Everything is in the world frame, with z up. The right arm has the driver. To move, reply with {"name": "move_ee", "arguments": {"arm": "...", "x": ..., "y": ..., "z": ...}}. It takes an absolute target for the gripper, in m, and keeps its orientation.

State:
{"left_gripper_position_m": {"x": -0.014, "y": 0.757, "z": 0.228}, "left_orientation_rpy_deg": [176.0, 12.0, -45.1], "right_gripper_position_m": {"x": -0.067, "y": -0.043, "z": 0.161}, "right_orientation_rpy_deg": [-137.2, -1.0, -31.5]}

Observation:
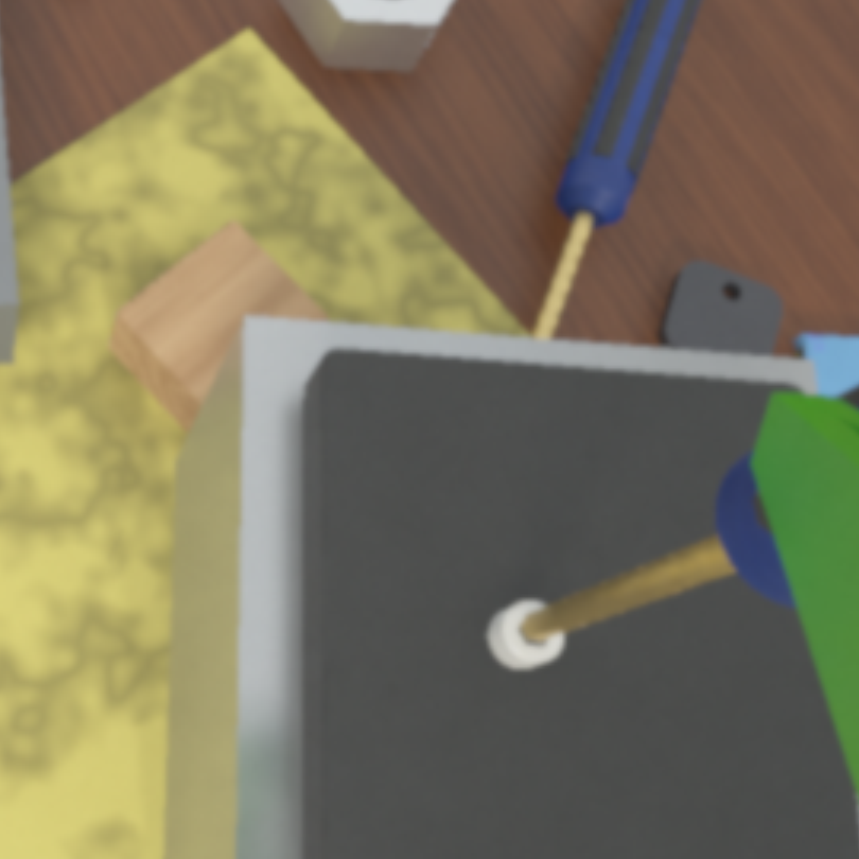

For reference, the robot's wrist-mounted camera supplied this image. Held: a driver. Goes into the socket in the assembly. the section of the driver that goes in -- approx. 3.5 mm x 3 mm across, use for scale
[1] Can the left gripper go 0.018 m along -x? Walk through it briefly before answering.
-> Now at {"x": -0.014, "y": 0.757, "z": 0.228}
Move by {"x": -0.018, "y": 0.000, "z": 0.000}
x: -0.014 - 0.018 = -0.032
y: 0.757 + 0.000 = 0.757
z: 0.228 + 0.000 = 0.228
=> {"name": "move_ee", "arguments": {"arm": "left", "x": -0.032, "y": 0.757, "z": 0.228}}
